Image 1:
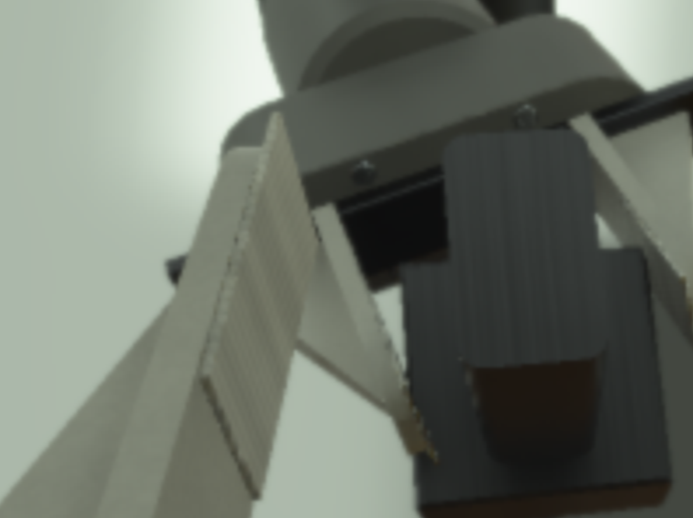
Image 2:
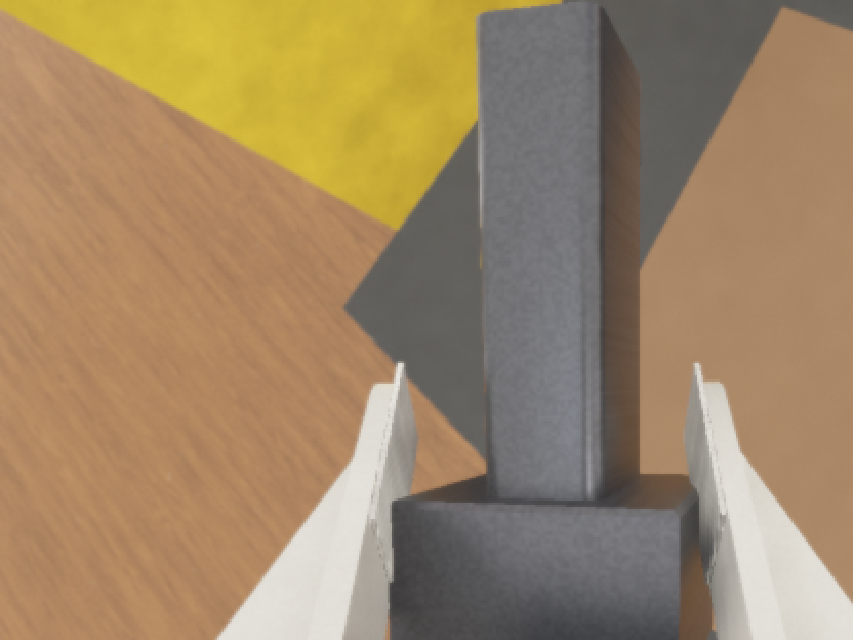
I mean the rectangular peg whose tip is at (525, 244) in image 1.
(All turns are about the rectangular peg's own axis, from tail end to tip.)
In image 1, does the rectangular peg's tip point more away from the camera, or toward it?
Toward
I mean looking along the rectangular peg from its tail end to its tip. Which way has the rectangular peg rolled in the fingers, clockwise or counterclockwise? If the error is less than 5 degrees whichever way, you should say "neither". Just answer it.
Counterclockwise
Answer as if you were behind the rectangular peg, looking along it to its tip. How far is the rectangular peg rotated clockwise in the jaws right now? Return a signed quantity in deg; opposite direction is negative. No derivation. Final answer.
-17
